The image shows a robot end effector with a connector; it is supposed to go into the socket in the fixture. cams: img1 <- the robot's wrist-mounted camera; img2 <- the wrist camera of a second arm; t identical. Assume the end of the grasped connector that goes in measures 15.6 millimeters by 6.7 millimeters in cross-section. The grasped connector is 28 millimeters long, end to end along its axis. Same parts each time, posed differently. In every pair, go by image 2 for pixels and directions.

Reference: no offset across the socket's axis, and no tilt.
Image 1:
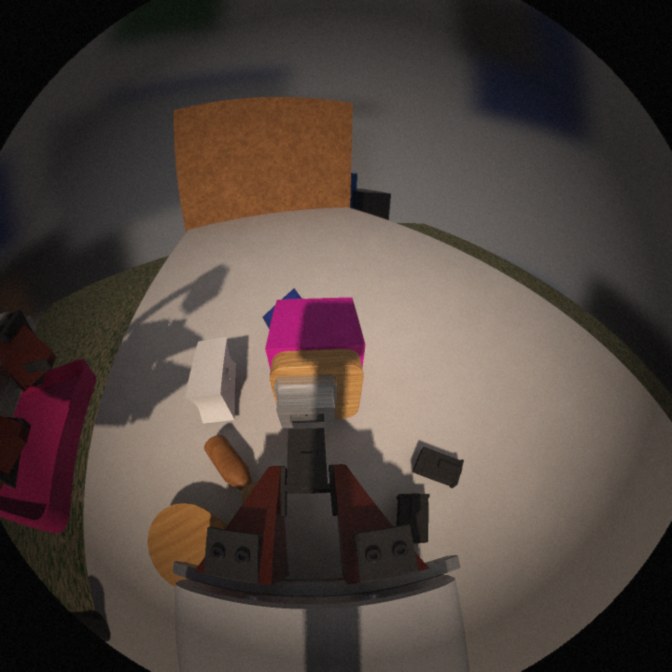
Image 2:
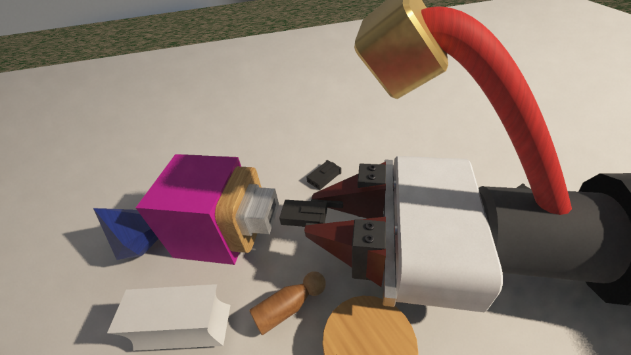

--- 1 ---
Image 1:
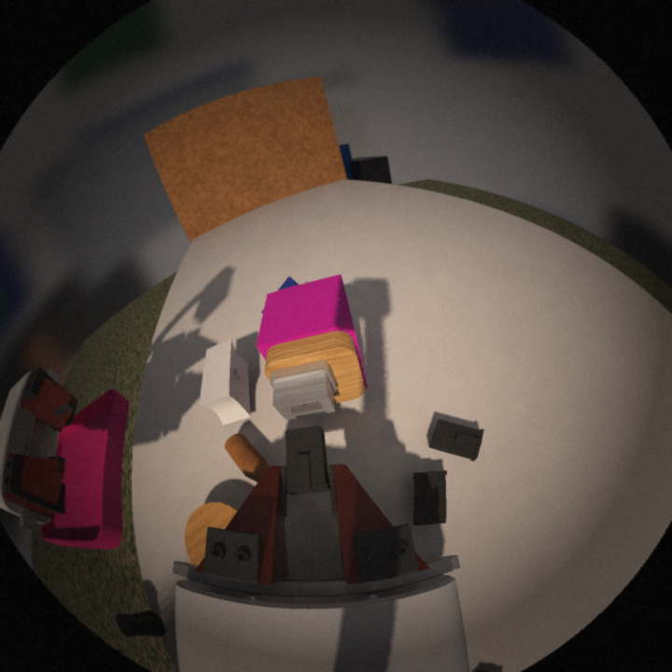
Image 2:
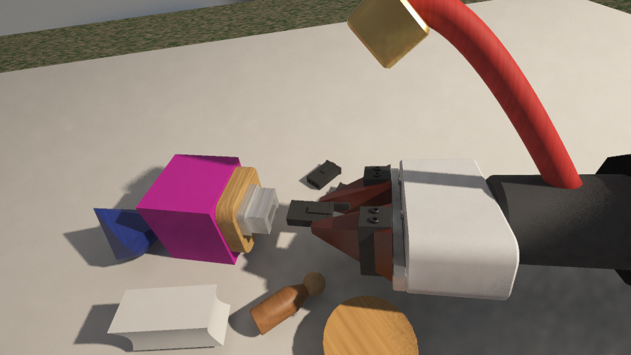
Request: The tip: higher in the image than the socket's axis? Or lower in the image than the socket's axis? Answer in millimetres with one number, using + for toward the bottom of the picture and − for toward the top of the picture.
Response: 0.0
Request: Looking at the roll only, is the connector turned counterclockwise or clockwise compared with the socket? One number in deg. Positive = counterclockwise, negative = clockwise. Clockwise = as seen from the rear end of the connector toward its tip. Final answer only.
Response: 0
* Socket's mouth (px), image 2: (272, 211)
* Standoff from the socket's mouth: 11.5 mm

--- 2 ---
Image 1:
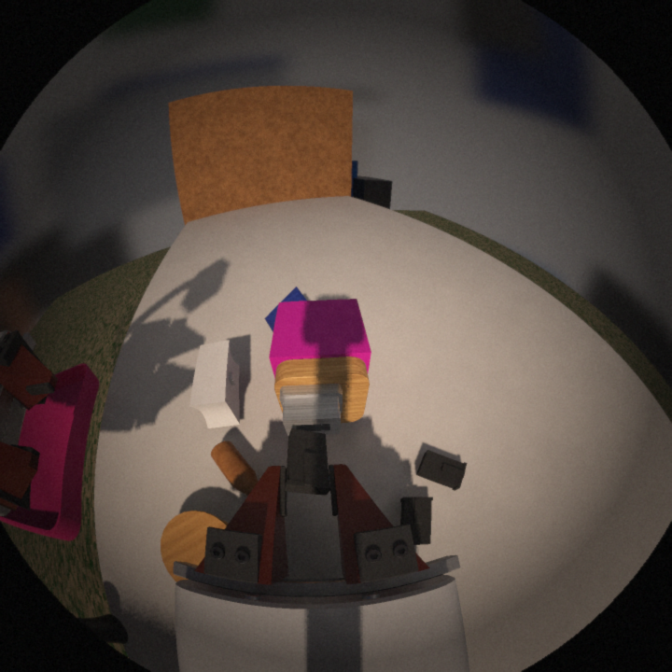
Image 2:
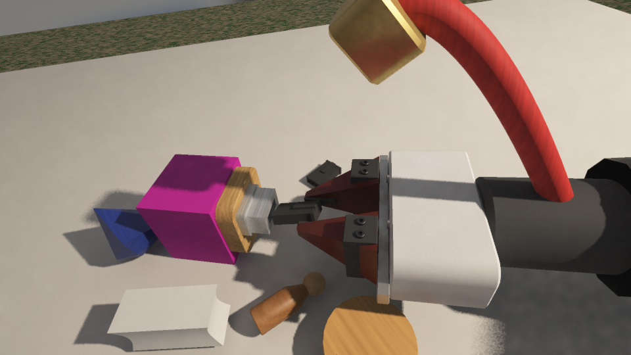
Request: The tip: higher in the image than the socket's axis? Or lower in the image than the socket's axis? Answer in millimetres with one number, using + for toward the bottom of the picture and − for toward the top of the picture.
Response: 1.6
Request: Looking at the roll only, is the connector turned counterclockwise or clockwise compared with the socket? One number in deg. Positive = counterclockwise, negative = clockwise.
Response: -20
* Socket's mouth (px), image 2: (272, 211)
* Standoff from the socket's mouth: 3.9 mm

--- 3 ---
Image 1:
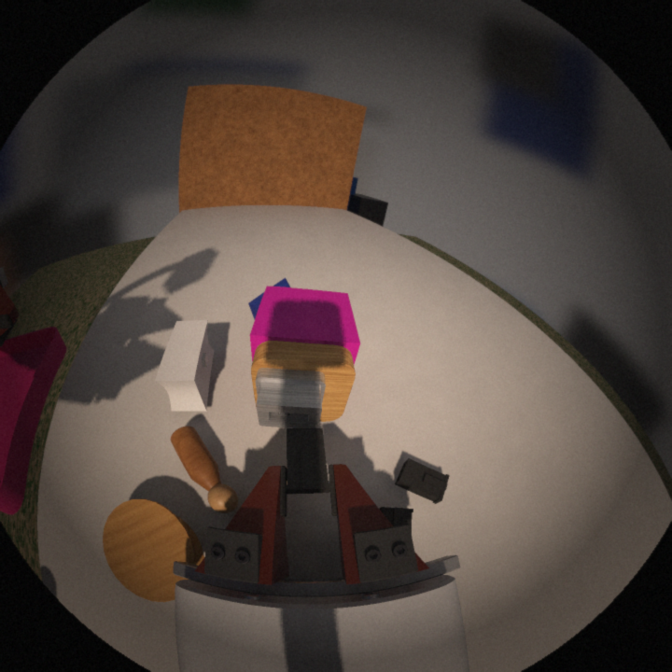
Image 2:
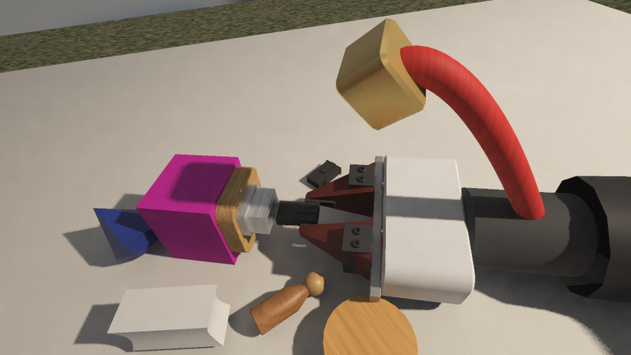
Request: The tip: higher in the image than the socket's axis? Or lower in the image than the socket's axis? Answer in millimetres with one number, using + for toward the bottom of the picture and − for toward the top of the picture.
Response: 0.7
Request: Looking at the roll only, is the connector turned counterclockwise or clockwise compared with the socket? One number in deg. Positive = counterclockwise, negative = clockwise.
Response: 2
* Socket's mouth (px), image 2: (272, 211)
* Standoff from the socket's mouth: 0.6 mm

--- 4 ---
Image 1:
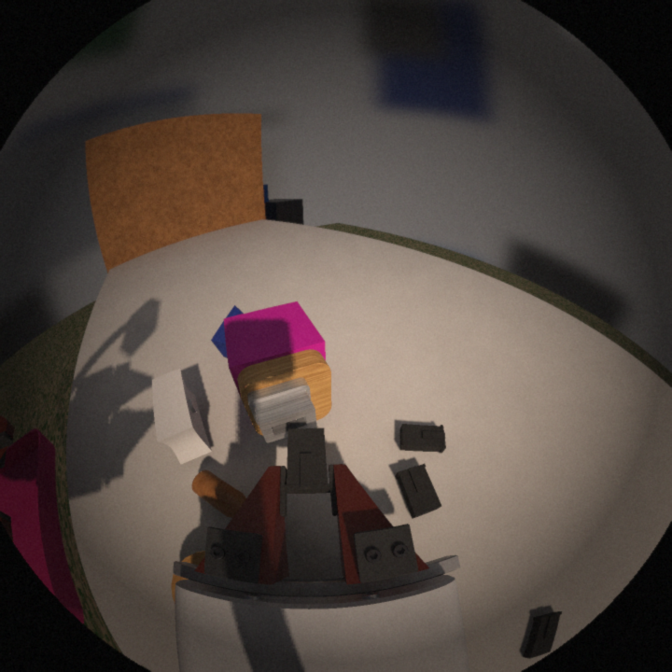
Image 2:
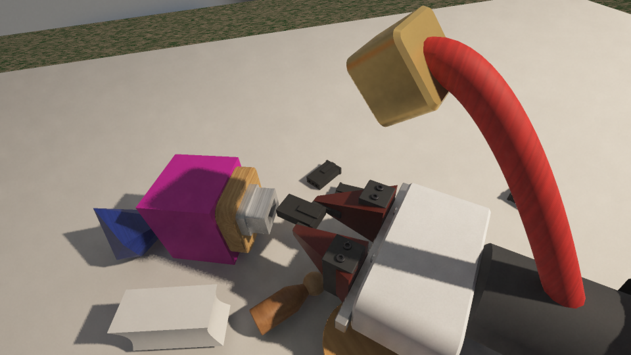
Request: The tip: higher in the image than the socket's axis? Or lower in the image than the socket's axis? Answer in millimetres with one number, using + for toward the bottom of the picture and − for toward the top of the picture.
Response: -4.7
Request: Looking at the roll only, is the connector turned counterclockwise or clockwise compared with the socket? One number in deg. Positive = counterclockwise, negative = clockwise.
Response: 0
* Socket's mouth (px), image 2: (272, 211)
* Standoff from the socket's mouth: 5.7 mm
